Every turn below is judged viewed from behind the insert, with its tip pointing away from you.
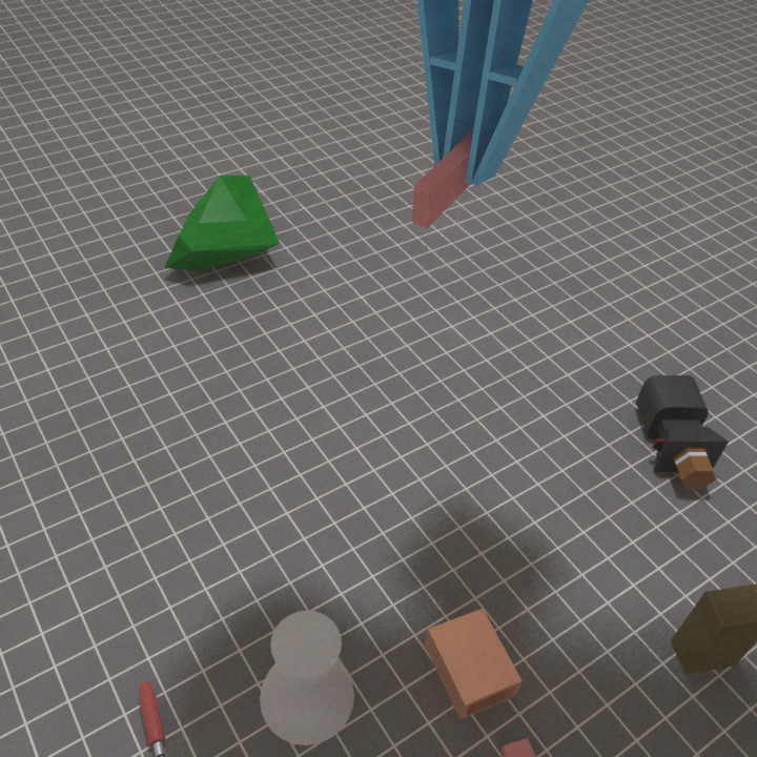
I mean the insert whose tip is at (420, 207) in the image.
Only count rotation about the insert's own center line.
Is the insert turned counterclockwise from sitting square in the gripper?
Yes
